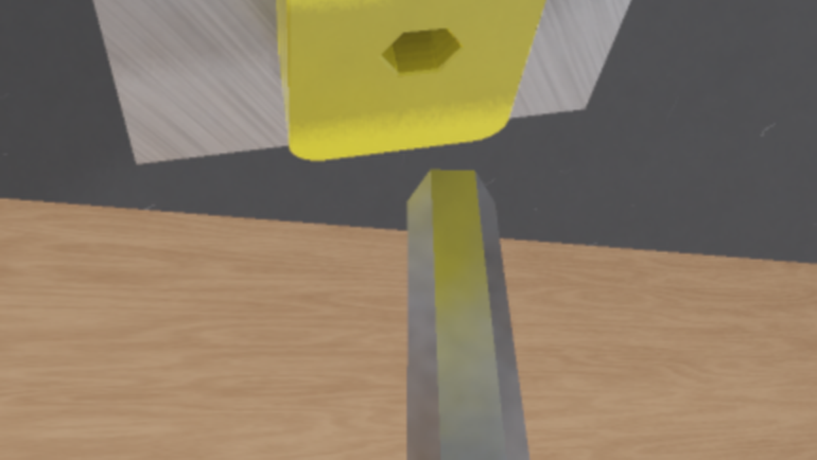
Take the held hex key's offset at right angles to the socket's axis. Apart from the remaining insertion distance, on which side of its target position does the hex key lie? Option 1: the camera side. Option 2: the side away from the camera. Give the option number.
2
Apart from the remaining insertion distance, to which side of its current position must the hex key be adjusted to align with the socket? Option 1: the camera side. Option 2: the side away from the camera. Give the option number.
1
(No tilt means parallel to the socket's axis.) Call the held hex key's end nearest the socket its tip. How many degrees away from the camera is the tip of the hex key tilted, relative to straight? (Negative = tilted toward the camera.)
29°
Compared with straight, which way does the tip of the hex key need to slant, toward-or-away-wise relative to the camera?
Toward the camera
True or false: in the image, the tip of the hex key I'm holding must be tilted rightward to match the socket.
False
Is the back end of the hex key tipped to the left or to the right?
left
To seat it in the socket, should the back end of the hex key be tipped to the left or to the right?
right
